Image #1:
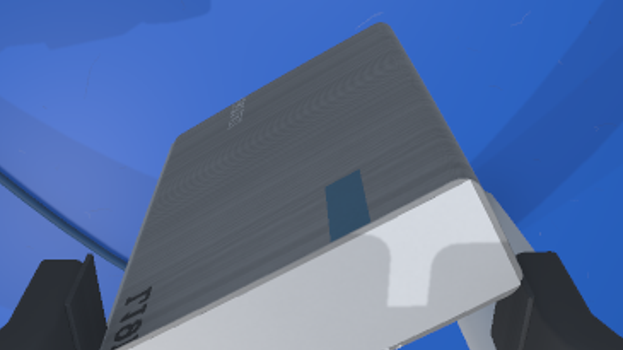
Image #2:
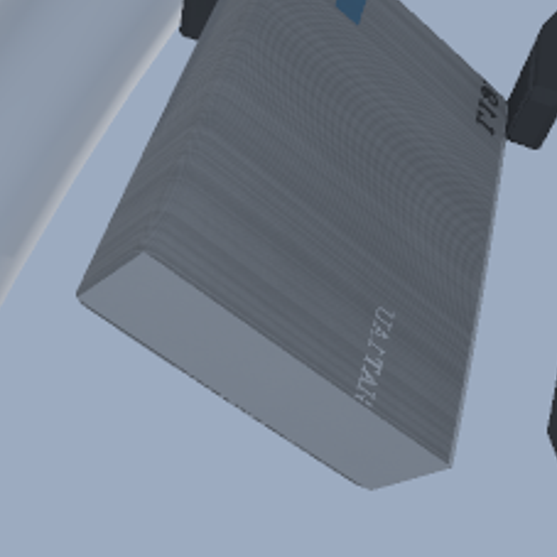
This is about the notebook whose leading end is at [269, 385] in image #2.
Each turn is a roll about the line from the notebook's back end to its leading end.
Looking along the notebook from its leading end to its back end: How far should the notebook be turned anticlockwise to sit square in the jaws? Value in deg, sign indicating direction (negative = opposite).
+30
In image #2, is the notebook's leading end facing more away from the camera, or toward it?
Toward
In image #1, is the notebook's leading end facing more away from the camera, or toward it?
Away
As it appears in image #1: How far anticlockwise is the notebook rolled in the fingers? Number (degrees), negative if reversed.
+30
